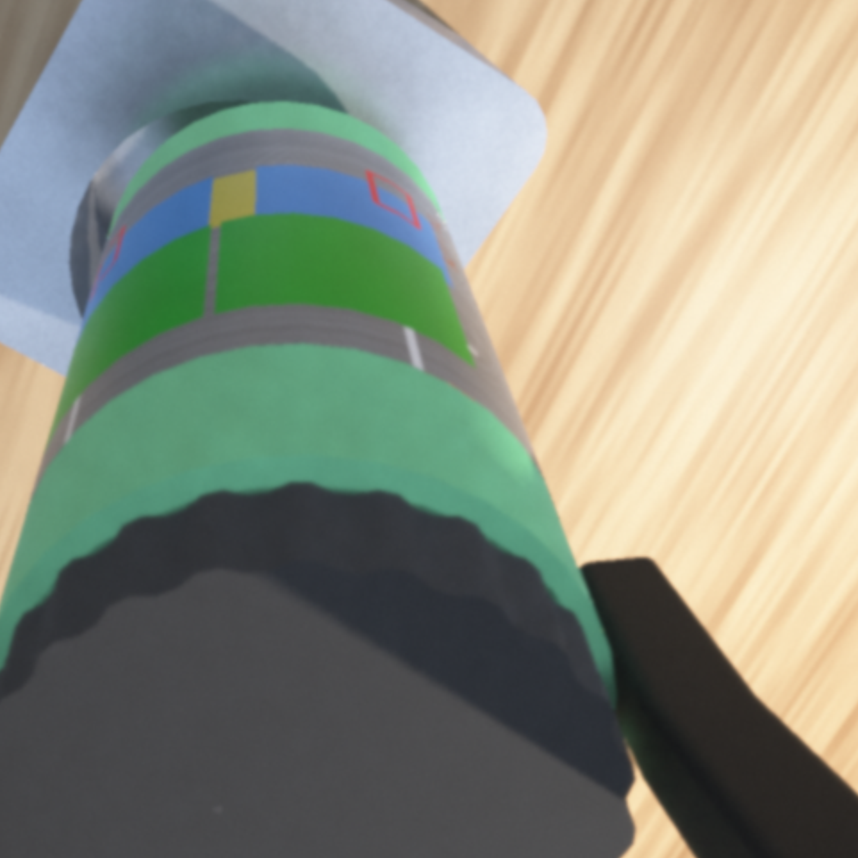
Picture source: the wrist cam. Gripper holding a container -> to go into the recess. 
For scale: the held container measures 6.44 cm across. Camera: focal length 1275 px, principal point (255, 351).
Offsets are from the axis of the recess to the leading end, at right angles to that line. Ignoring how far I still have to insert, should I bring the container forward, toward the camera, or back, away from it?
I should bring it back.
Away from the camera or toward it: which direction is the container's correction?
Away from the camera.
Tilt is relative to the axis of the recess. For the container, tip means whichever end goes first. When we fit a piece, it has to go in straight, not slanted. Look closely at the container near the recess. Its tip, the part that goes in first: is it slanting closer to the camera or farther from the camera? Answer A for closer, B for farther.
A
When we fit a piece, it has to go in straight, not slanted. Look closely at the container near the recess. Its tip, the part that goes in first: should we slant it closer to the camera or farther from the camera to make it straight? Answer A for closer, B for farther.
B
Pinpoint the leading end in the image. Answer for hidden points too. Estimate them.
(277, 266)
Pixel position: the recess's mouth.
(235, 265)
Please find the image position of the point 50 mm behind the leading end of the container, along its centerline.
(282, 389)
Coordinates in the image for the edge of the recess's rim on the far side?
(251, 414)
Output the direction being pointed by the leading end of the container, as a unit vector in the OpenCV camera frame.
[0.00, -0.44, 0.90]
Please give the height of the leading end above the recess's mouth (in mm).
12.5 mm
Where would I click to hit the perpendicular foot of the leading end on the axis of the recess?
(236, 286)
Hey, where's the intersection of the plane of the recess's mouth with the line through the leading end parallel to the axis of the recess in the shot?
(274, 246)
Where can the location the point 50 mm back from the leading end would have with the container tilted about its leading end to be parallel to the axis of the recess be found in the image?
(293, 371)
